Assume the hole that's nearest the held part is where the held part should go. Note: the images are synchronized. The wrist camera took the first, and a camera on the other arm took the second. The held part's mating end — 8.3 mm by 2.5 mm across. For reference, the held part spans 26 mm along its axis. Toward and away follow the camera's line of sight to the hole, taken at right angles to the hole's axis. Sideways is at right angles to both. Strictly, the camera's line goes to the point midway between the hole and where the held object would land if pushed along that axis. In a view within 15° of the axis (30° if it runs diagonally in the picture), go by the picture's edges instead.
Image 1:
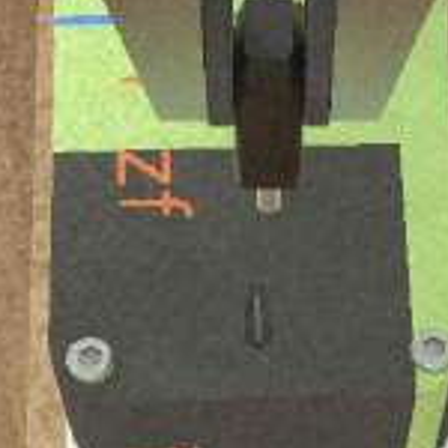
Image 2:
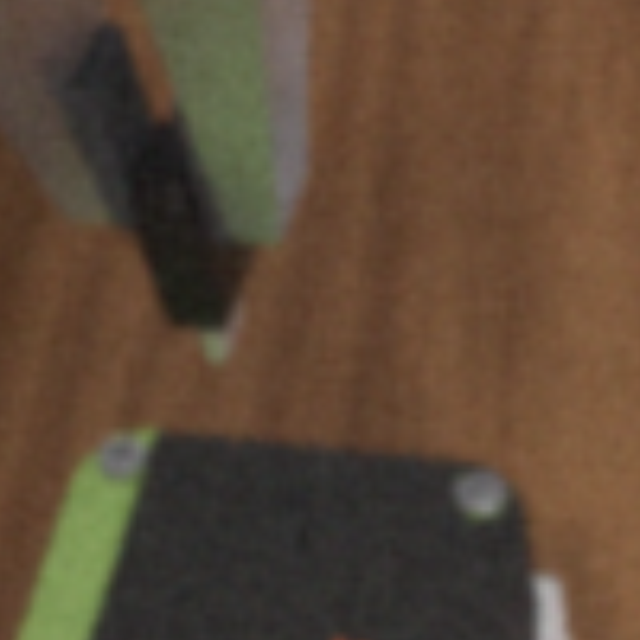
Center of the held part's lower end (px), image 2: [226, 331]
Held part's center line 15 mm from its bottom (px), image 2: [194, 233]
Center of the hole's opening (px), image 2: [294, 524]
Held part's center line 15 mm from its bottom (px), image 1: [268, 96]
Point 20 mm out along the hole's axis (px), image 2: [260, 421]
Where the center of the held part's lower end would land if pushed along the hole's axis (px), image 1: [268, 326]

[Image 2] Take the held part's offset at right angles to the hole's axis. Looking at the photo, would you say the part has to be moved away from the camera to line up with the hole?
No
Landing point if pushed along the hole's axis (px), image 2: [285, 512]

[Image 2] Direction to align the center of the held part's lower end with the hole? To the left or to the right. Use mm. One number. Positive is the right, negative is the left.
0.5
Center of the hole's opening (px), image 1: [257, 315]
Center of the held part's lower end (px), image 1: [268, 180]
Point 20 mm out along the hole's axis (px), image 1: [256, 233]
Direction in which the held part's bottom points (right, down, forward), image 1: [0.00, 0.36, 0.93]
